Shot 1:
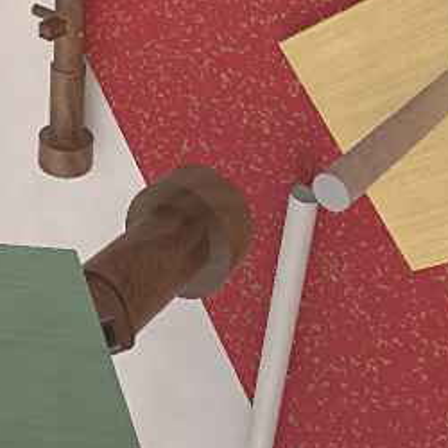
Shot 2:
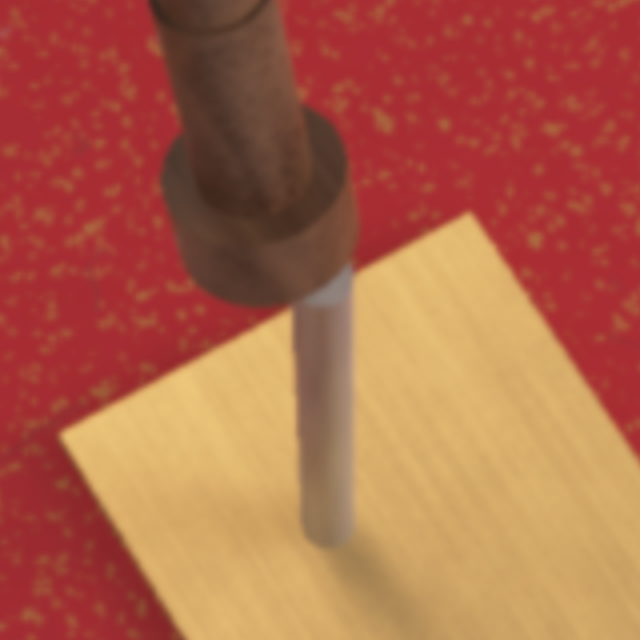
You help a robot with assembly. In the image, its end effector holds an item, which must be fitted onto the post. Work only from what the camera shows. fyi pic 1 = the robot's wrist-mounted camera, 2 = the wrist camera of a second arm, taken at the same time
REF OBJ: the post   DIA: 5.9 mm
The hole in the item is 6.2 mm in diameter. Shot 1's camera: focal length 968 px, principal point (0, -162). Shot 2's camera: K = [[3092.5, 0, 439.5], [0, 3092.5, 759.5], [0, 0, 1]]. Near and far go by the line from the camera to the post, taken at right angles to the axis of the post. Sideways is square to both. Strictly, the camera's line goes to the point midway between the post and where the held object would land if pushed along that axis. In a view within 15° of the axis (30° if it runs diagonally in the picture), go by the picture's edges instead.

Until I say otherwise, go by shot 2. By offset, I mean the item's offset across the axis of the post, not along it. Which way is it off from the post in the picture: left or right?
Left
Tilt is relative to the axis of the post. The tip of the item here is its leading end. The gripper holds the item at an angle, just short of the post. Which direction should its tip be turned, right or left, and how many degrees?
Left, 6 degrees
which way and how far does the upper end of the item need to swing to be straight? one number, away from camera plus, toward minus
-11°
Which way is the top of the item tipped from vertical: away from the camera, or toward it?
away
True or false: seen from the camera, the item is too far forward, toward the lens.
True
